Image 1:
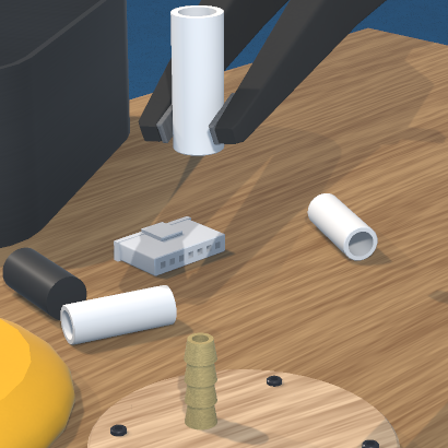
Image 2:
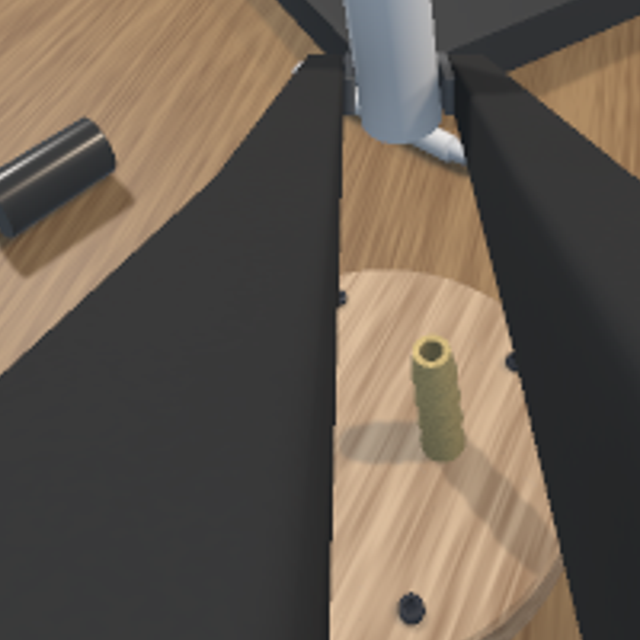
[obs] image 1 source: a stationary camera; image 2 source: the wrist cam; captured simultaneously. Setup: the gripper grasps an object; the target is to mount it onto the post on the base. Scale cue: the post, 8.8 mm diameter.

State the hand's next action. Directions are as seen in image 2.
It's lined up and straight, so slide it straight on.
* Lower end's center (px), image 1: [198, 147]
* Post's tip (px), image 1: [200, 338]
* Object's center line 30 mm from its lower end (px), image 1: [197, 28]
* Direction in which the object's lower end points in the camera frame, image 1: [0.02, 0.91, 0.41]
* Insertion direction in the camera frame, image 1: [0.02, 0.91, 0.42]
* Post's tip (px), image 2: [431, 350]
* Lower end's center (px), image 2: [401, 118]
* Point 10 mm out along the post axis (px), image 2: [426, 311]
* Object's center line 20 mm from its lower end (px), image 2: [388, 10]
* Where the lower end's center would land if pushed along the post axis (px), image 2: [431, 350]
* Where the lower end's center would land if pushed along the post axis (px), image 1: [200, 338]
